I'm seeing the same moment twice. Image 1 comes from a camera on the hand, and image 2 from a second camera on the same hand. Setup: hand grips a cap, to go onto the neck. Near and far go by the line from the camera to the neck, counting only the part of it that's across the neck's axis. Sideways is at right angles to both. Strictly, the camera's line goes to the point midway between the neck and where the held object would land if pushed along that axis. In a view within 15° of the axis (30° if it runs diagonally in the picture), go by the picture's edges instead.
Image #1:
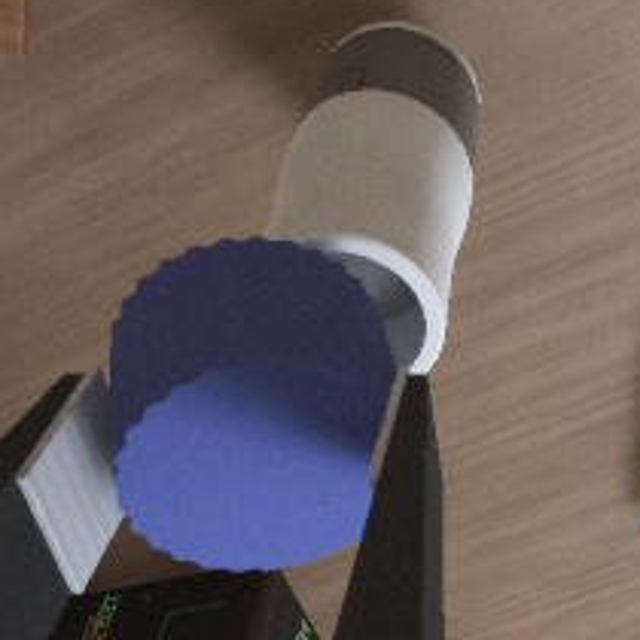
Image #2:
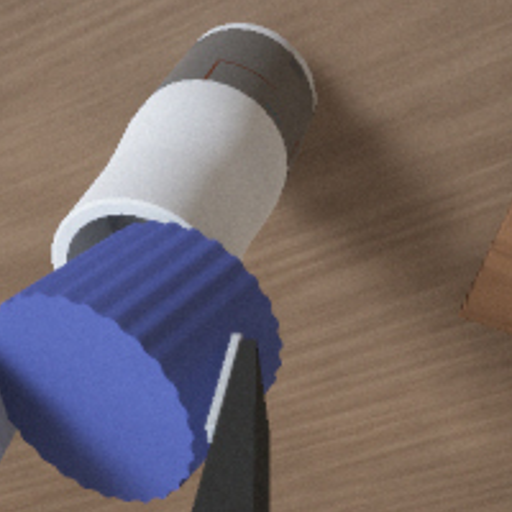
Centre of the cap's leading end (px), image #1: (252, 347)
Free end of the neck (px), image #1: (342, 323)
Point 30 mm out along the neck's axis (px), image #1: (304, 469)
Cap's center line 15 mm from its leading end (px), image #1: (266, 422)
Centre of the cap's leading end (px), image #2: (186, 320)
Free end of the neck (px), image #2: (137, 277)
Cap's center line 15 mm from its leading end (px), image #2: (126, 370)
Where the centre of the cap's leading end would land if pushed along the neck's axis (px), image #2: (201, 291)
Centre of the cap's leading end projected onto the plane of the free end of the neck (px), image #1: (265, 312)
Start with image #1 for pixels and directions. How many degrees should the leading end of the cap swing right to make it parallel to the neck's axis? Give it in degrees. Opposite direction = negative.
18
